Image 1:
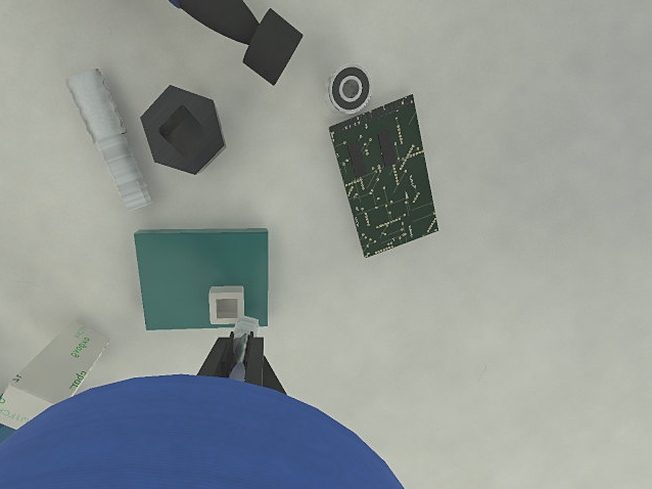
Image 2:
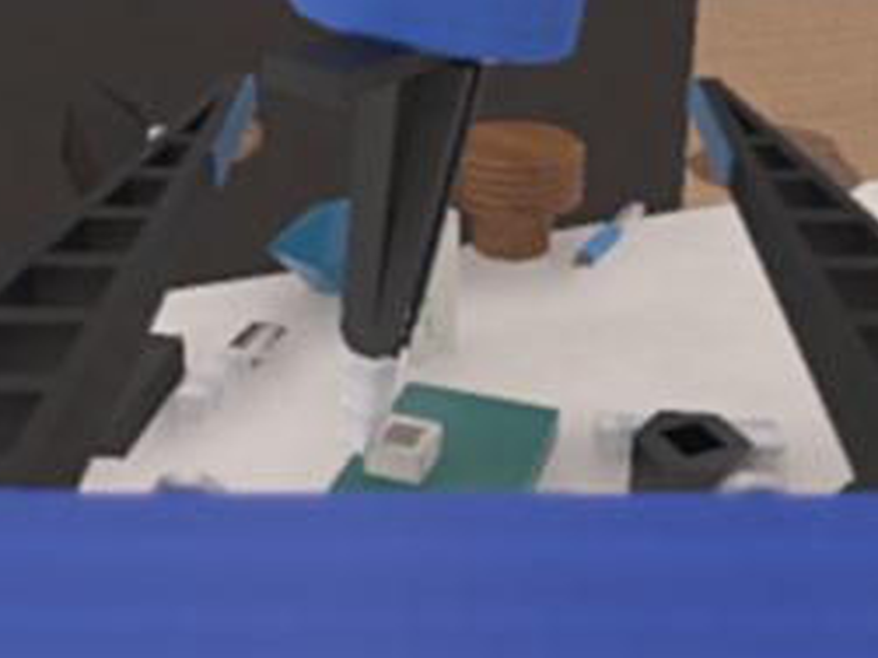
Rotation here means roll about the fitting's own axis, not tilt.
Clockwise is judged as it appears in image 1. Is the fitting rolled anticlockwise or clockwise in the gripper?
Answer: clockwise
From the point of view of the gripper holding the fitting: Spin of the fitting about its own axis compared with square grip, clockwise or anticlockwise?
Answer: clockwise
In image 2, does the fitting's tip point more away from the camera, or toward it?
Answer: away
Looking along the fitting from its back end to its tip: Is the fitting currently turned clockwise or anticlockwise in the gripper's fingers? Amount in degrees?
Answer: clockwise, 16°
